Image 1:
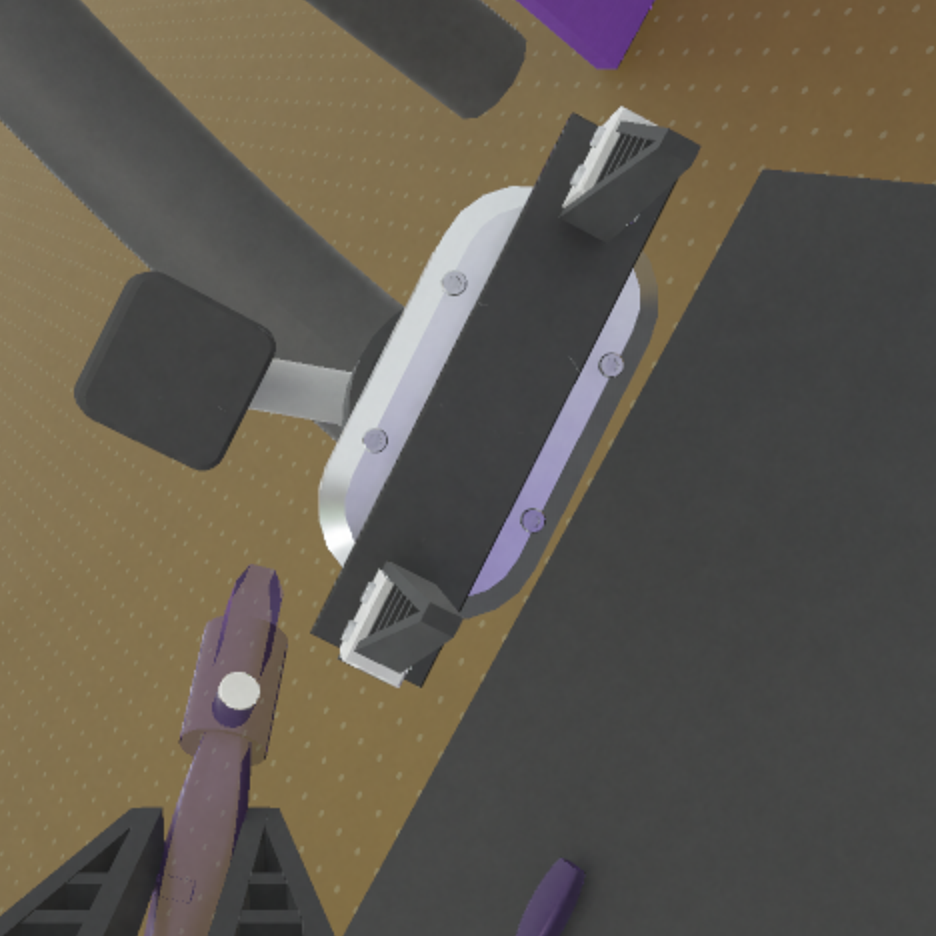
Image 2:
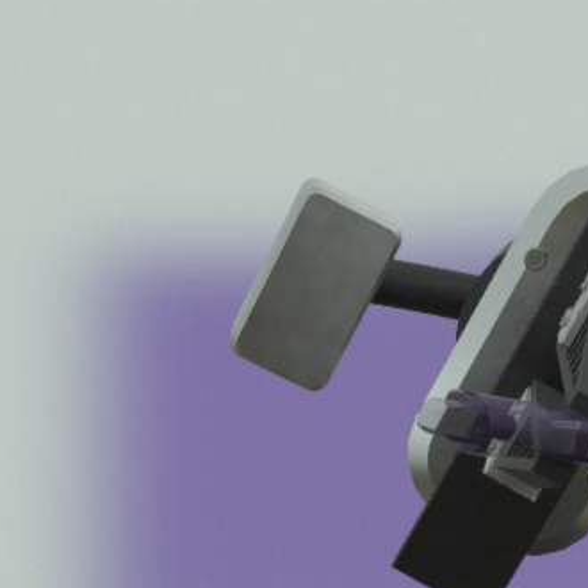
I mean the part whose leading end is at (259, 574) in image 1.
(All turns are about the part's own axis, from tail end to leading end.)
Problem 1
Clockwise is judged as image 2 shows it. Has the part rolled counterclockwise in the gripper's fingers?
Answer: Yes

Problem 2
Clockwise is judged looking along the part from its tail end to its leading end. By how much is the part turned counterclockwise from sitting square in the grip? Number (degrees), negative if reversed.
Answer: -16

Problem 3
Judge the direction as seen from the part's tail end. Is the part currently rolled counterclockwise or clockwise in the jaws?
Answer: Clockwise
